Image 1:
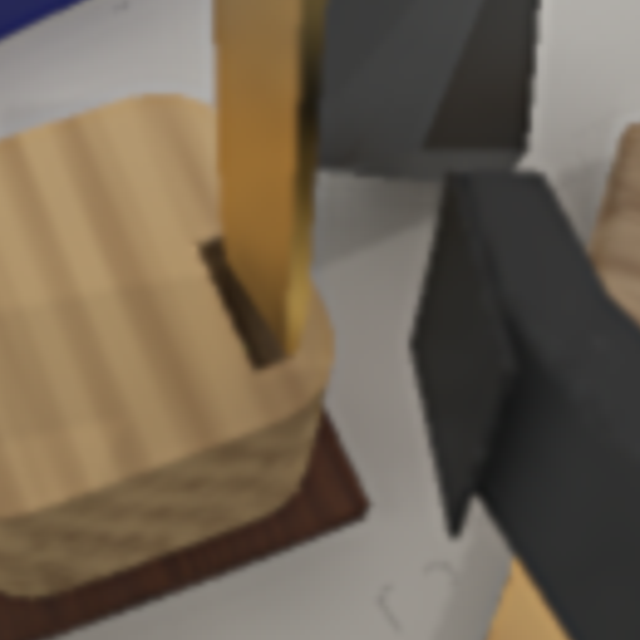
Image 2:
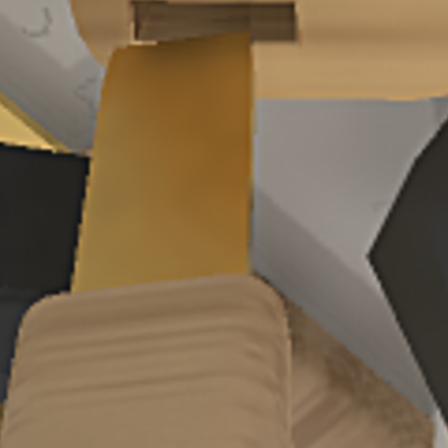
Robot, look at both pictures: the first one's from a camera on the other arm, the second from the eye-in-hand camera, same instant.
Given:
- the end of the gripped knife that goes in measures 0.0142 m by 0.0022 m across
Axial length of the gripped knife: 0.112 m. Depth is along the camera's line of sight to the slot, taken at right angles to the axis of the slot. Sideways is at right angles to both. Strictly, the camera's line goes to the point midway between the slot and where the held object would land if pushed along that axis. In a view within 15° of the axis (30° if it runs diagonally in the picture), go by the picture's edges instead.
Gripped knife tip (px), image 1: (262, 305)
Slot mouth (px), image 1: (243, 299)
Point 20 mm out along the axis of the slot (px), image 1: (252, 200)
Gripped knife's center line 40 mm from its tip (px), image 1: (264, 27)
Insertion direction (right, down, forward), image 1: [0.02, 0.49, 0.87]
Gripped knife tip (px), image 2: (182, 44)
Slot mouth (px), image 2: (213, 23)
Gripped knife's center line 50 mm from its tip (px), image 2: (158, 322)
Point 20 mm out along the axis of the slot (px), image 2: (181, 118)
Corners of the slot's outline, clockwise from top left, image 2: (130, 2), (294, 3), (297, 44), (134, 42)
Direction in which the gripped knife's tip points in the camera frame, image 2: [-0.02, -0.68, 0.74]
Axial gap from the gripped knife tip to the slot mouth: 2.9 mm
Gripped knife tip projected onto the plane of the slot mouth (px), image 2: (187, 31)
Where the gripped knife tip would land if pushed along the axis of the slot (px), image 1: (260, 318)
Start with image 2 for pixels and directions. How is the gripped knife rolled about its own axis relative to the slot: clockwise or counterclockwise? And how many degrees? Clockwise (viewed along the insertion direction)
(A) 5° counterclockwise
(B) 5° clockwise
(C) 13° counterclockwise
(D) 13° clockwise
A
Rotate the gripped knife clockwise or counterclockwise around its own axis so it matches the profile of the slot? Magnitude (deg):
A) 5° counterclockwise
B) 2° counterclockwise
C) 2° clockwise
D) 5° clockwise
D
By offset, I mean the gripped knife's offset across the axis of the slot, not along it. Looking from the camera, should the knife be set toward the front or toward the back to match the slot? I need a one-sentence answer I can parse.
It should be set toward the front.
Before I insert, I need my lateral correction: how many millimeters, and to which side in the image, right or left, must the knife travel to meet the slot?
2.2 mm, right
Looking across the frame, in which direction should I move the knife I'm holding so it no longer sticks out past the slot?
To the right.
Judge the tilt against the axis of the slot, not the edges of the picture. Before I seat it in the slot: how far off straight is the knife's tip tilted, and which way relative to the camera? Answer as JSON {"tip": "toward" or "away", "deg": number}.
{"tip": "away", "deg": 3}
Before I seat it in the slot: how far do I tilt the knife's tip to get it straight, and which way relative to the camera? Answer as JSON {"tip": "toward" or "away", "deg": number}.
{"tip": "toward", "deg": 3}
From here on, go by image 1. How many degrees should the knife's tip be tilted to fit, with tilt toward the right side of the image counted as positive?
-3°
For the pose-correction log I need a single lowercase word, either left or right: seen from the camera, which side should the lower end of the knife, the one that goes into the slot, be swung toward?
left
